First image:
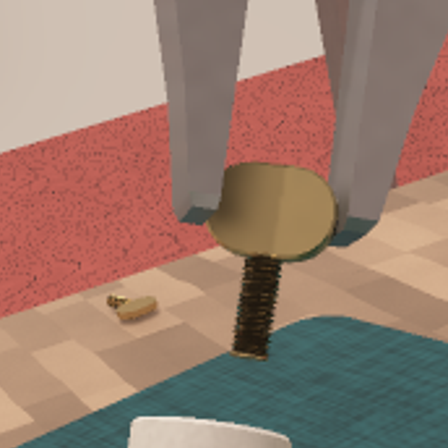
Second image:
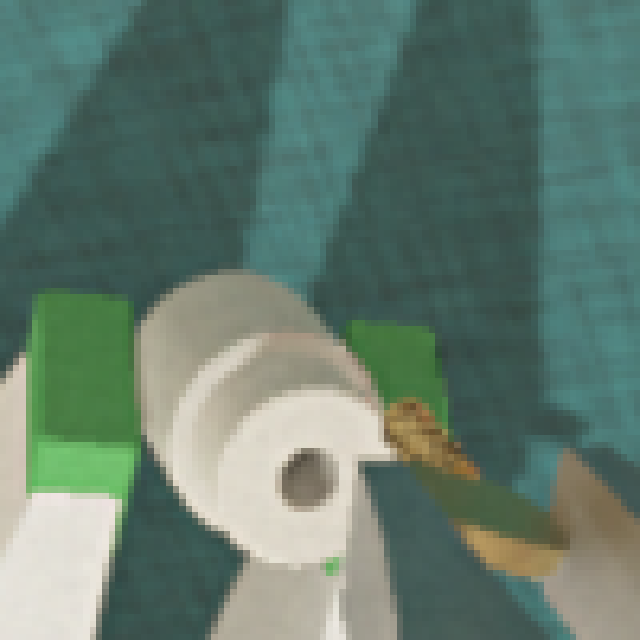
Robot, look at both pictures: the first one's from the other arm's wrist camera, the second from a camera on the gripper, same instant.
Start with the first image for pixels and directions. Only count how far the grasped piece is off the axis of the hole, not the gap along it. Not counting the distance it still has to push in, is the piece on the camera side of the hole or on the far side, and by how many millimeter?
On the far side, 8.2 mm.
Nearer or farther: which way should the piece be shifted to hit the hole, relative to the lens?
Nearer
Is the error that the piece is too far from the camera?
Yes
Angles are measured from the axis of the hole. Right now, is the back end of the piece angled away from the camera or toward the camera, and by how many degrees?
Toward the camera, 4 degrees
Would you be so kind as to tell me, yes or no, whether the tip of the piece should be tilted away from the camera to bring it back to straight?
No
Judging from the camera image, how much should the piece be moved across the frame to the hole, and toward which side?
2.6 mm toward the left
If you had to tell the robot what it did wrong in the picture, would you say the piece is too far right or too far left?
I'd say it's too far right.
